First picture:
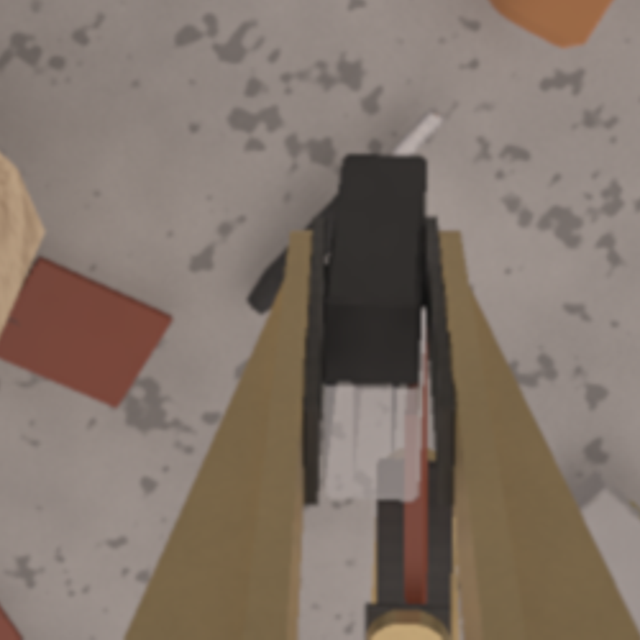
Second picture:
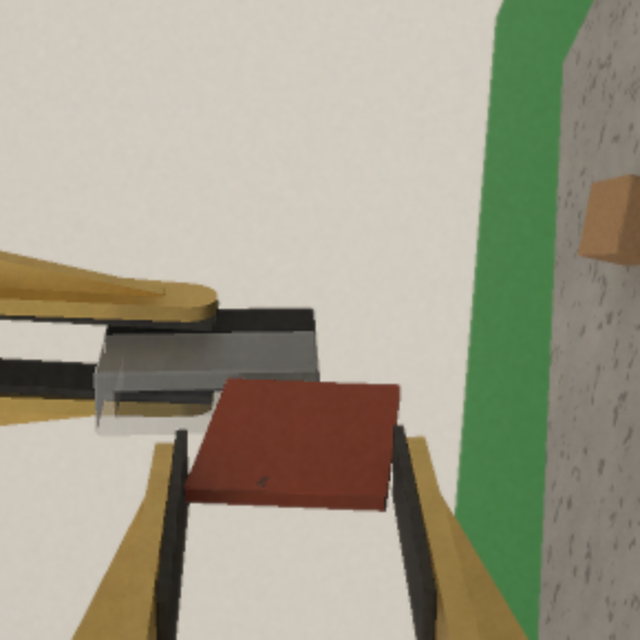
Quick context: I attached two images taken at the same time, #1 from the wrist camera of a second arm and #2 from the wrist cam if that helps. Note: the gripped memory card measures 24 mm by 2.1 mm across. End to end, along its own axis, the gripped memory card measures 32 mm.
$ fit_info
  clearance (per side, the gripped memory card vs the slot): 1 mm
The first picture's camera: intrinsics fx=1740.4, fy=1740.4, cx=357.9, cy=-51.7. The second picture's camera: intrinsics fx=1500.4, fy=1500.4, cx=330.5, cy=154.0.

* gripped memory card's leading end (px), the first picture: x=417, y=366
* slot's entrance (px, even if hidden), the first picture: x=378, y=409
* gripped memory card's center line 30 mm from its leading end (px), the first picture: x=417, y=589
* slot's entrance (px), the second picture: x=207, y=403
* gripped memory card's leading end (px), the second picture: x=313, y=387
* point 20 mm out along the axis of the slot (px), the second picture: x=202, y=471
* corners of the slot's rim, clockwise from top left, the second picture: x=114, y=392, x=299, y=388, x=299, y=414, x=115, y=418
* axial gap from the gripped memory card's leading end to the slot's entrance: 4 mm
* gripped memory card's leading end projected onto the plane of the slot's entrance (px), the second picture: x=312, y=375
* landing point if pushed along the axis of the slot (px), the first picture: x=417, y=336
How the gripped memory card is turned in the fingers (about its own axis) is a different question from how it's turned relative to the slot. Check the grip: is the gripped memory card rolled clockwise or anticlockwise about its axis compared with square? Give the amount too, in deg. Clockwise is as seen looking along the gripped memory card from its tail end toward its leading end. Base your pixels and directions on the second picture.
0°
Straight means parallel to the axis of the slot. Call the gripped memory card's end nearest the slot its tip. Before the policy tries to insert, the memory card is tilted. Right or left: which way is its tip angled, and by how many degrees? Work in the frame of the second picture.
Right, 8 degrees
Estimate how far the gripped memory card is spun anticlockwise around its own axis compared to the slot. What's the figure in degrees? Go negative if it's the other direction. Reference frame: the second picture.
0
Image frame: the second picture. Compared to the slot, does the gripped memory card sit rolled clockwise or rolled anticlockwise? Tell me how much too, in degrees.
0°
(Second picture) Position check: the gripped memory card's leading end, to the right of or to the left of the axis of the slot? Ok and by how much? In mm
right, 15 mm
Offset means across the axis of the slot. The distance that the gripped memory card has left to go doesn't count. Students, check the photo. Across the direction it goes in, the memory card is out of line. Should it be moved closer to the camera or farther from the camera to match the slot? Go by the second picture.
Farther
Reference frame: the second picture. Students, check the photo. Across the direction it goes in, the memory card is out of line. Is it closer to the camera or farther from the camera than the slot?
Closer
